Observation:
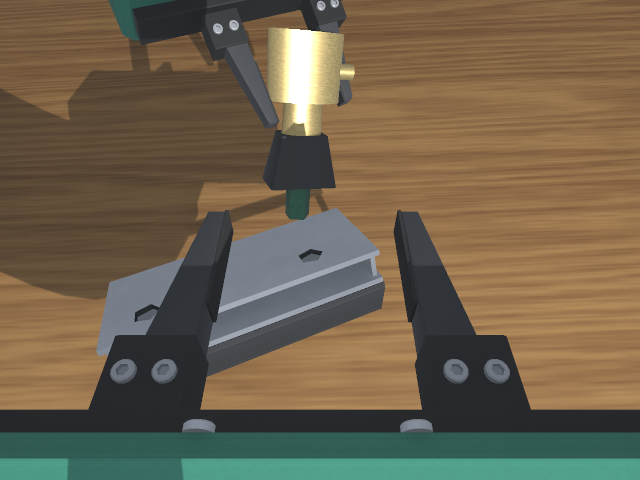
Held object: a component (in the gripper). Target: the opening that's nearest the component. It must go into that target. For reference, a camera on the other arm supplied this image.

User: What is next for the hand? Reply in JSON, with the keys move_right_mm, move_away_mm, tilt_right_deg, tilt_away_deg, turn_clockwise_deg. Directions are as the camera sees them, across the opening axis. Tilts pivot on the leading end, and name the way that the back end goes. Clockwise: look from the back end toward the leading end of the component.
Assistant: {"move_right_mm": 2.5, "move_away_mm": 2.2, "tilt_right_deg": -15, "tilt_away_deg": -3, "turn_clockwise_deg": 0}

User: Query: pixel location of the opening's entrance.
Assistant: x=310, y=255

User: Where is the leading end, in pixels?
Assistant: x=296, y=215

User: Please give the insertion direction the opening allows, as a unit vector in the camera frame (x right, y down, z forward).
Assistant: [0.18, 0.85, 0.50]

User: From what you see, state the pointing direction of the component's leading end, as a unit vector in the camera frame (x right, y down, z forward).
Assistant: [-0.08, 0.90, 0.42]

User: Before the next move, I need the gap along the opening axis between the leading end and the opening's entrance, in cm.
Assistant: 2.98 cm

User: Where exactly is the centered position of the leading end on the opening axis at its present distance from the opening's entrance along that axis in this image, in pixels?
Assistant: x=300, y=213
